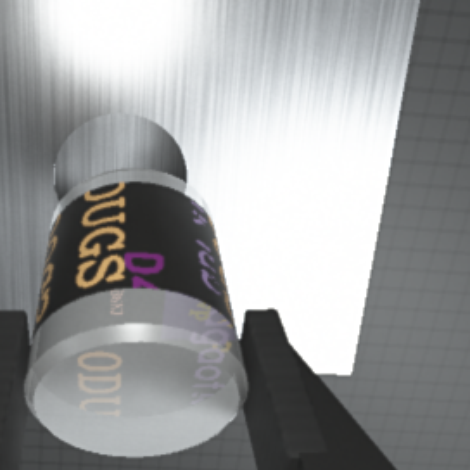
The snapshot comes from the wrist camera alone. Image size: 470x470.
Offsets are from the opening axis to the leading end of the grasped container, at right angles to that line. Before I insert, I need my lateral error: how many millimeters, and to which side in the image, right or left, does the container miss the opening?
2.7 mm, right

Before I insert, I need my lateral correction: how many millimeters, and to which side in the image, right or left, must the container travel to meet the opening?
2.7 mm, left

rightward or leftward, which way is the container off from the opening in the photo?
rightward

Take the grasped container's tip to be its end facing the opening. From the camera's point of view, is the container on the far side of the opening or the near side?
The far side

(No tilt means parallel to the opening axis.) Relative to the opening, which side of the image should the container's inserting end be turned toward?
Left

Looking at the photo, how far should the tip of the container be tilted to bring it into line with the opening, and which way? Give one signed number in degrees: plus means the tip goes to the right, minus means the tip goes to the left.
-2°

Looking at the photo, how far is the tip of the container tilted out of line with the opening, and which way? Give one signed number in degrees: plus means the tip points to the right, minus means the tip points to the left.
2°

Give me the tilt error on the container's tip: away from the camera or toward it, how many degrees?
Toward the camera, 17°
